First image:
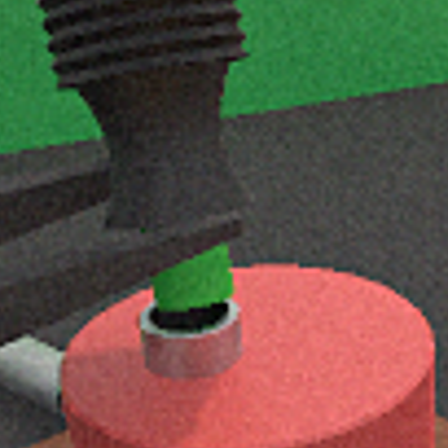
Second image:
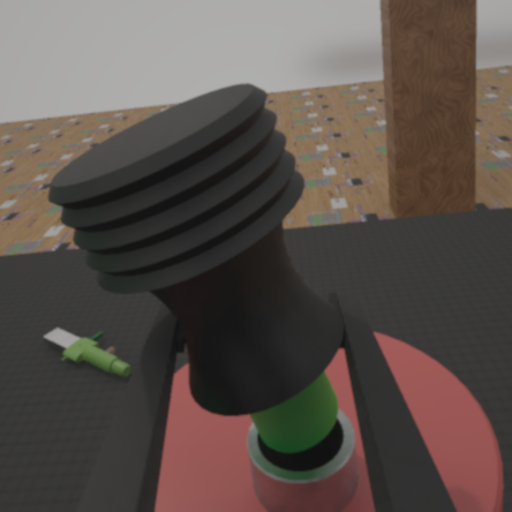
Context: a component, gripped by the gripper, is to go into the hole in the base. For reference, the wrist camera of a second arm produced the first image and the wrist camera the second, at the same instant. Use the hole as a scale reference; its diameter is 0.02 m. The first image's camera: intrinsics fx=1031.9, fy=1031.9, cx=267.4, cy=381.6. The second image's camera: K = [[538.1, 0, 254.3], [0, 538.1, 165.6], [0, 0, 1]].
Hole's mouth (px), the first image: (188, 312)
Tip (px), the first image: (195, 300)
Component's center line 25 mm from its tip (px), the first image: (176, 198)
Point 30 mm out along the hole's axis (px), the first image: (172, 196)
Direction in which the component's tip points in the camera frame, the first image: [0.17, 0.95, 0.25]
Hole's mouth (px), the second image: (300, 434)
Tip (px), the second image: (299, 417)
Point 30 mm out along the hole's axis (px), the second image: (286, 323)
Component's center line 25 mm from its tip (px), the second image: (257, 333)
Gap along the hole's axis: 2.8 mm
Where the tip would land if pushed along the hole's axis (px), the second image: (301, 427)
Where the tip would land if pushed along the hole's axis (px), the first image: (197, 311)
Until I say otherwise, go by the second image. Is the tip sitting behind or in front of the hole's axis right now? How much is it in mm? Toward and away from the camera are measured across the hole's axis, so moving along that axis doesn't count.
2.2 mm behind
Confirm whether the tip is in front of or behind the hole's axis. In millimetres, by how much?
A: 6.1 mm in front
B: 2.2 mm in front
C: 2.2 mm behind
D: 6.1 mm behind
C
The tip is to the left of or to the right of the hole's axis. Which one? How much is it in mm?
0.4 mm right
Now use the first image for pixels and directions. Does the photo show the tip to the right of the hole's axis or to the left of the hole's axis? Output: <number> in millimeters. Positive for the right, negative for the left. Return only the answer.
2.2
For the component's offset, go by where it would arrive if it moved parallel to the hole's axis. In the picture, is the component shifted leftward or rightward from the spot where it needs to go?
It's shifted rightward.
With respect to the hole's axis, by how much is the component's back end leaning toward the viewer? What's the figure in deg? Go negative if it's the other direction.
-16
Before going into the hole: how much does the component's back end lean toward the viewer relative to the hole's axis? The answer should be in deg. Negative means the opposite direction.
-16
